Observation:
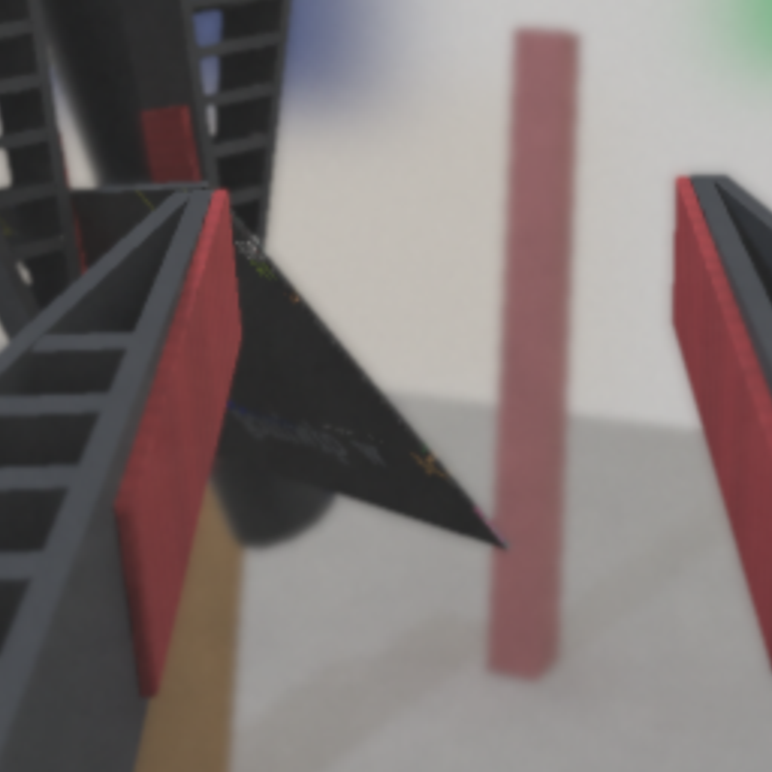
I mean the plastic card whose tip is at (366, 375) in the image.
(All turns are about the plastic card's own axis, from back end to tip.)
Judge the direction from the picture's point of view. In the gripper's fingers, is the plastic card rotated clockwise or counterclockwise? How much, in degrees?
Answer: 31 deg counterclockwise
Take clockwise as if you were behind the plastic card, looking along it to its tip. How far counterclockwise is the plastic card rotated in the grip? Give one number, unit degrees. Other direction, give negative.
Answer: -31
